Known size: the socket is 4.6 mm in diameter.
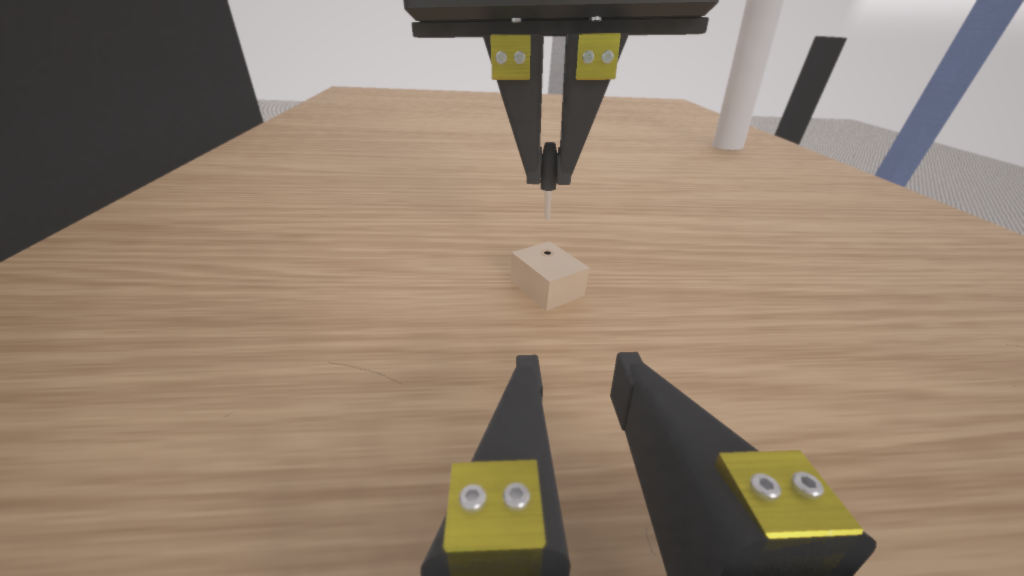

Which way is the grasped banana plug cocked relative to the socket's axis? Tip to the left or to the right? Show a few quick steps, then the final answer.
Tip at [546, 218]
30 mm back along its center line: [549, 167]
If it were straight, that would be at [552, 168]
The difference has a component of 3.3 px to the left
At about 1.82 px/mm, that's 3.3 / 1.82 = 1.8 mm
Its tail end leans asin(1.8 / 30) = 3° that way, so its tip points to the right
So: right
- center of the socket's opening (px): [547, 253]
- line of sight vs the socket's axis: 61 degrees
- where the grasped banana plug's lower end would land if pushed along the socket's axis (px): [543, 253]
